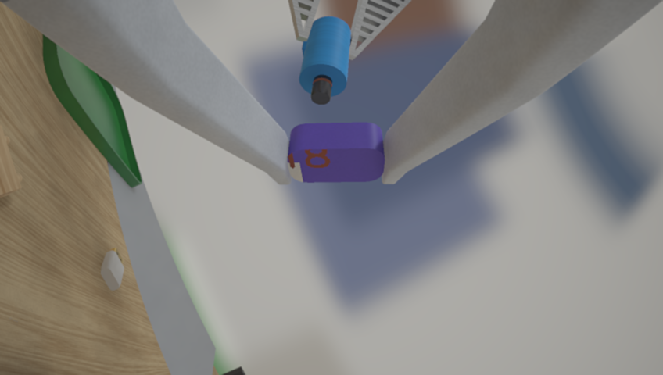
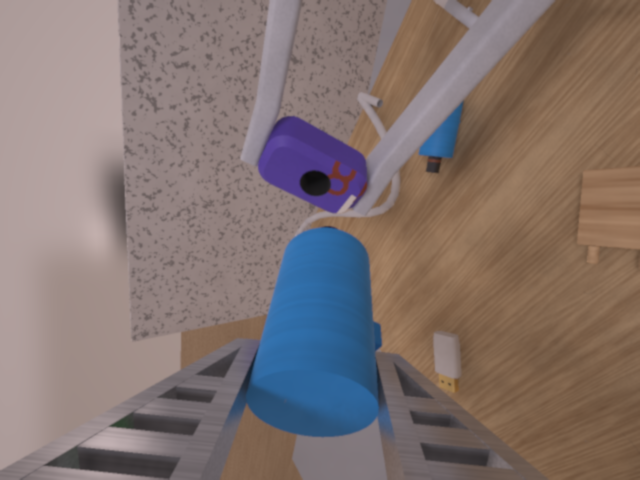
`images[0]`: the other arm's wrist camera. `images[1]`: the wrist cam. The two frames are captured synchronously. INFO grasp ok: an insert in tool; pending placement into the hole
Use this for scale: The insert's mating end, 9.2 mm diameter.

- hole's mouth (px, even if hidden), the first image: (333,136)
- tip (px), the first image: (320,98)
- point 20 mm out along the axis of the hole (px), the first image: (334,104)
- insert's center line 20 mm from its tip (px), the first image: (324,68)
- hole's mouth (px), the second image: (315,183)
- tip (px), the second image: (328,238)
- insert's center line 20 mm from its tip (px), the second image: (323,287)
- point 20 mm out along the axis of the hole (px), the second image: (309,224)
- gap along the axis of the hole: 23.1 mm
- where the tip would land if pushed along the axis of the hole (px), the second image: (332,190)
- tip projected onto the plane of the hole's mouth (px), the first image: (318,135)

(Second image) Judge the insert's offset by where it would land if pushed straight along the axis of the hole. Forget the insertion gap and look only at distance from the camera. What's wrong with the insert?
Too far from the camera.

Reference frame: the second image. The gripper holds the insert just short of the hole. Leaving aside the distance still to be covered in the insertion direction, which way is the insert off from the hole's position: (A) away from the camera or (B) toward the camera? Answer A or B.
A

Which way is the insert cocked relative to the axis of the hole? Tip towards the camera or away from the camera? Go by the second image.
away

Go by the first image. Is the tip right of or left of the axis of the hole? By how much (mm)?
6.4 mm left

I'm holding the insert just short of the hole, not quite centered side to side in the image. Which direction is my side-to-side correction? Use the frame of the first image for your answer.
Rightward.
